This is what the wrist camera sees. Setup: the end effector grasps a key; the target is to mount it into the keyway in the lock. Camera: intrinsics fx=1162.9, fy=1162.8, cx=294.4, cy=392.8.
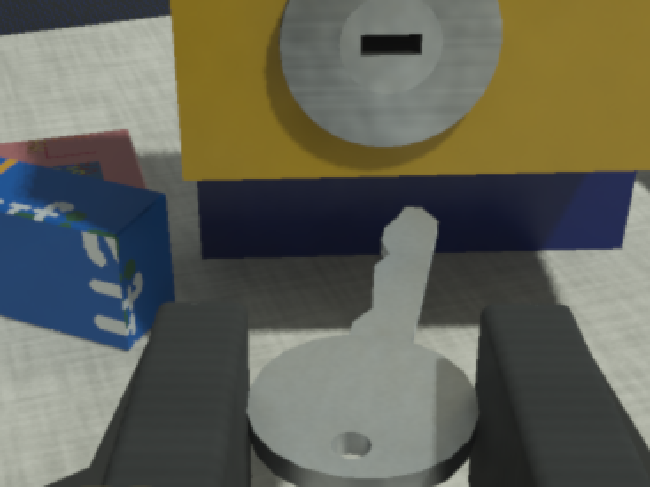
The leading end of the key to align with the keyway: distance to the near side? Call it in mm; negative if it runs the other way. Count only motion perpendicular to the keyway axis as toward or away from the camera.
20.2
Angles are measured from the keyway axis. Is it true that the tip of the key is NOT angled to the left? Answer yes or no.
yes
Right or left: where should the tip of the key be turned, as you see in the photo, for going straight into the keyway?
left
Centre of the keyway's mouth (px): (391, 44)
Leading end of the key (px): (413, 214)
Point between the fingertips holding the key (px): (361, 398)
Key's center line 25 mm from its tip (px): (386, 319)
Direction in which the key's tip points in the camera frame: [0.20, -0.60, 0.77]
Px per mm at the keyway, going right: 8.0
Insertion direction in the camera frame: [-0.03, -0.61, 0.79]
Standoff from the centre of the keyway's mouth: 7.4 mm
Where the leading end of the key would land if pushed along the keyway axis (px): (407, 187)
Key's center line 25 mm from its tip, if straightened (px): (438, 320)
